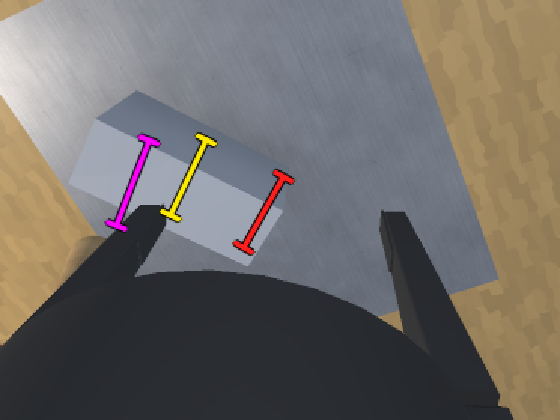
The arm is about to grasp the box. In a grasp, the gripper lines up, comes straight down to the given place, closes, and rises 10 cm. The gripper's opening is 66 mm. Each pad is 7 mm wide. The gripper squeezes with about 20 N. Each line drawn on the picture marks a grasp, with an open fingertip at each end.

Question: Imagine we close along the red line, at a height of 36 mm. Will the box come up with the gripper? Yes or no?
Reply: Yes
